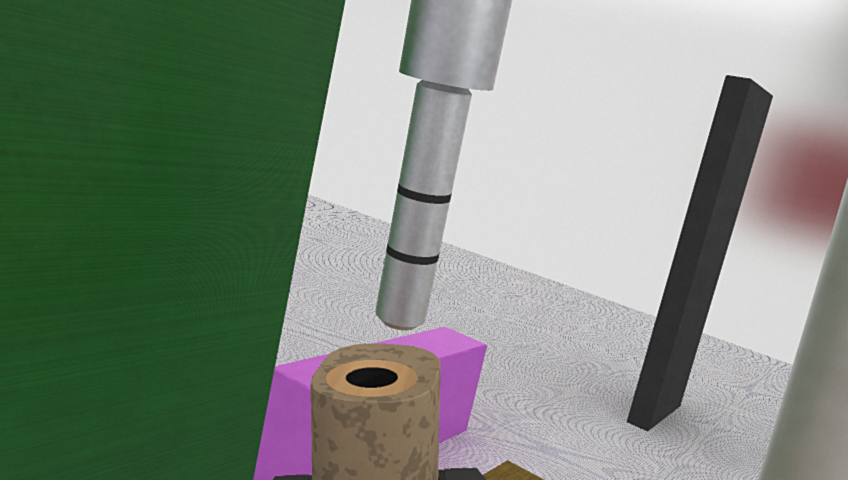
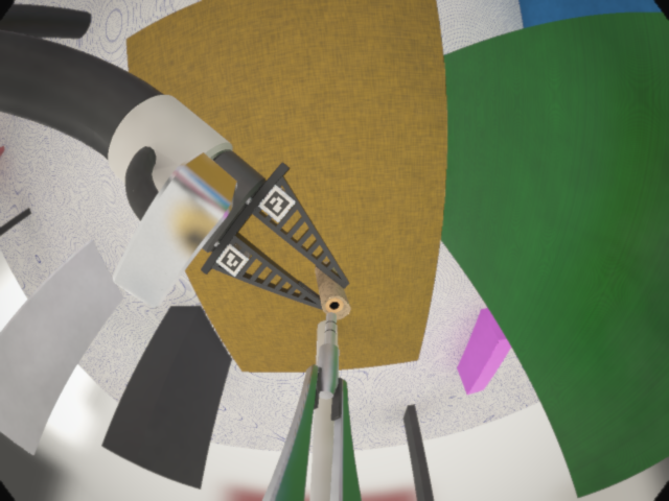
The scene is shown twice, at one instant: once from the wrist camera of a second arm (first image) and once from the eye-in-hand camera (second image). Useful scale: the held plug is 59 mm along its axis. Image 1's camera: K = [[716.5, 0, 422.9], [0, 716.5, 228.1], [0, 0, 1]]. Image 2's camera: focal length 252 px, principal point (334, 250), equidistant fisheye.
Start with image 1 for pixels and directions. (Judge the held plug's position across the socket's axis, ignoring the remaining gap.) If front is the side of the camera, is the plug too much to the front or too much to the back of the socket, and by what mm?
Too much to the front, 1 mm.

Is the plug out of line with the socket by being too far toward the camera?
Yes

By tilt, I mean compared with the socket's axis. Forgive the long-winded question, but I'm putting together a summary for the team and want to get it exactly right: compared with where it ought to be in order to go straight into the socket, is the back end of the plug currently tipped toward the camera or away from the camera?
Toward

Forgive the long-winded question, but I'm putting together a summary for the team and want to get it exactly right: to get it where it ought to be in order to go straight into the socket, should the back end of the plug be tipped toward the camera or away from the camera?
Away

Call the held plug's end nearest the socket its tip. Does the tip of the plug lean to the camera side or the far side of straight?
It leans to the far side, by 6°.

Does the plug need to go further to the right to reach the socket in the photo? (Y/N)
N

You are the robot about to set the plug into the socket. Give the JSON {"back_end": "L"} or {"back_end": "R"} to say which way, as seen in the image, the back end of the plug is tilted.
{"back_end": "R"}

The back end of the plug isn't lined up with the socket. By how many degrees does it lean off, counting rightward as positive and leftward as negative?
+9°
